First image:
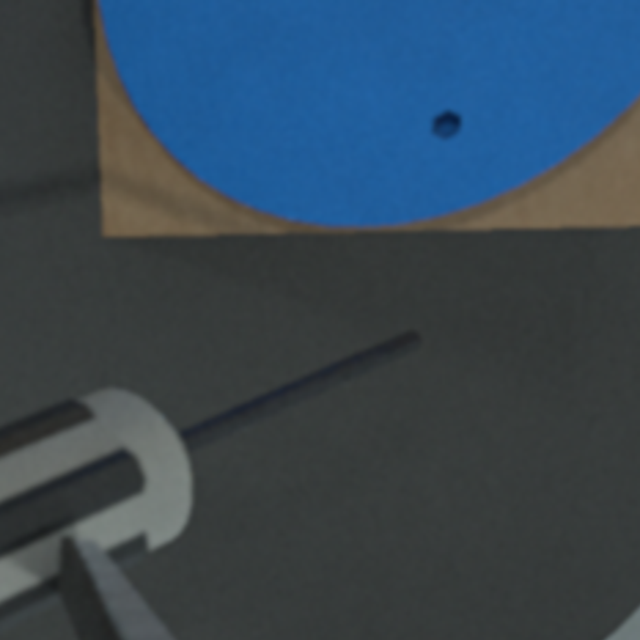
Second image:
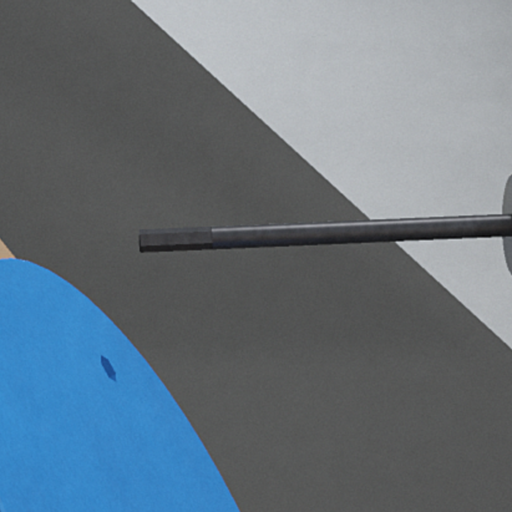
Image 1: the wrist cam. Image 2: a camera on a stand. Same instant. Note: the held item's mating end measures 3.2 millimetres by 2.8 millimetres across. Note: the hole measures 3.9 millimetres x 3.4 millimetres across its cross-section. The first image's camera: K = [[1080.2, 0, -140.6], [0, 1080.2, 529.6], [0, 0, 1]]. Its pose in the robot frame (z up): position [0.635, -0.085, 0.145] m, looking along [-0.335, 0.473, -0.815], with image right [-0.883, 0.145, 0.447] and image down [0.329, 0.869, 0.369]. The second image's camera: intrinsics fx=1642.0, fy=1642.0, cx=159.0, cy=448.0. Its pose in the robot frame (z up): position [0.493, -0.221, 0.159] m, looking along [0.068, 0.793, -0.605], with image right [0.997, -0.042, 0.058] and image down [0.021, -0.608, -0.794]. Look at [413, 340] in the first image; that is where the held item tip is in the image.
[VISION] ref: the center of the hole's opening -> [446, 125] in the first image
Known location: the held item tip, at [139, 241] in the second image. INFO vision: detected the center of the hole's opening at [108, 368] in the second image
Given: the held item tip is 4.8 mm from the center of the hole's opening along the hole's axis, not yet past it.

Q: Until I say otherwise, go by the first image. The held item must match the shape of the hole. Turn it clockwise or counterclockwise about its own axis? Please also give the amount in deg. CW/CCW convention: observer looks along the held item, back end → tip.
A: counterclockwise, 6°

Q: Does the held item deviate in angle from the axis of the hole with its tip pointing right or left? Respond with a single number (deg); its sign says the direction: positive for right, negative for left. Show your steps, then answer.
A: Tip at [413, 340]
50 mm back along its center line: [156, 455]
If it were straight, that would be at [379, 503]
The difference has a component of 233.4 px left
At about 9.15 px/mm, that's 233.4 / 9.15 = 25.5 mm
Its back end leans asin(25.5 / 50) = 31° that way, so its tip points right
=> +31

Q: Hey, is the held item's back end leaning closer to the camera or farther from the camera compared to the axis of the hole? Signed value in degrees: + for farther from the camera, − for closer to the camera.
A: +3

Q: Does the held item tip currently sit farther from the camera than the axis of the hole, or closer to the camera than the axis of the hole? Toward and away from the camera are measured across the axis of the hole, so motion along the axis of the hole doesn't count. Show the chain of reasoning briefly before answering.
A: The first image: tip at [413, 340], hole at [446, 125]
The second image: tip at [139, 241], hole at [108, 368]
Let g be the gap along the axis, d the offset away from the first image's camera, and s the offset to the right in the first image
s ≈ 1.8 mm
In the first image it looks 28.5 mm out along the axis: 0.19 g + 0.98 d - 0.03 s = 28.5
In the second image it looks 12.1 mm out along the axis: 0.95 g + 0.27 d - 0.12 s = 12.1
Solving: g = 5.0 mm, d = 28.2 mm
=> farther
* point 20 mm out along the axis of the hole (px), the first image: [438, 159]
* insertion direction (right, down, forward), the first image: [0.46, -0.48, 0.75]
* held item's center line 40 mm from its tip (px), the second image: [429, 228]
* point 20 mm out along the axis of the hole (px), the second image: [247, 292]
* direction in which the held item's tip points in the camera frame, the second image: [-1.00, 0.04, -0.01]
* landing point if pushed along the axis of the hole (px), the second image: [109, 258]
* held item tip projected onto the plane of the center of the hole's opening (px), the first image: [415, 328]

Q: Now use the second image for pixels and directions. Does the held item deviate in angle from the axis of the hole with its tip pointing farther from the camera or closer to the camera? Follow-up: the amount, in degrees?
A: closer, 16°

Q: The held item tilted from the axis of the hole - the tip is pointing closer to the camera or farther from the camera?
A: closer
